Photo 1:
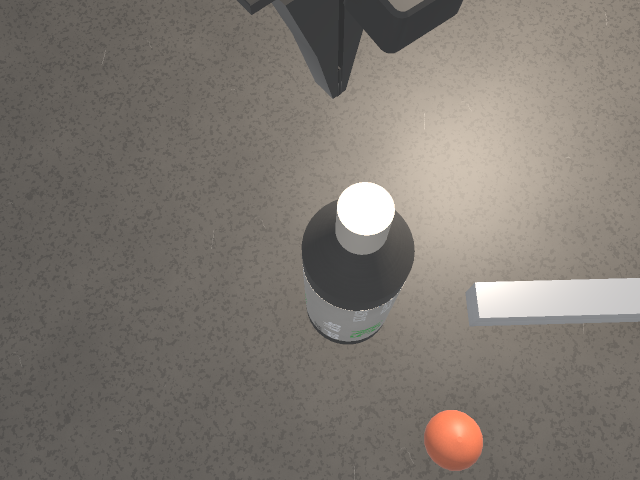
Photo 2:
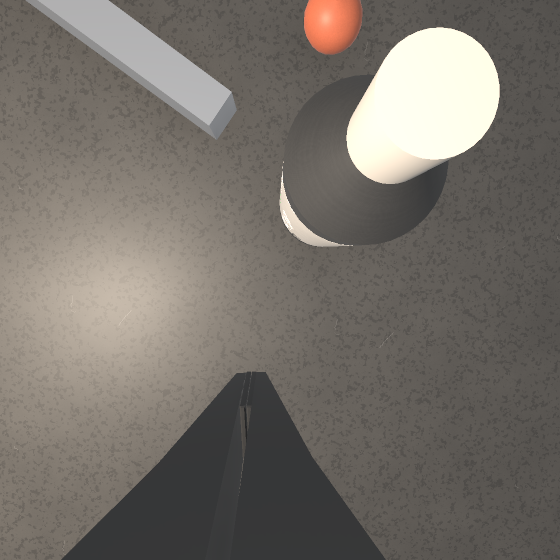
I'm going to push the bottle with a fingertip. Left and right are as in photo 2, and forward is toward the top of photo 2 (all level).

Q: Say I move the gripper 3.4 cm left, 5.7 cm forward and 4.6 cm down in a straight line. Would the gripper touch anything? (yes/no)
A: no
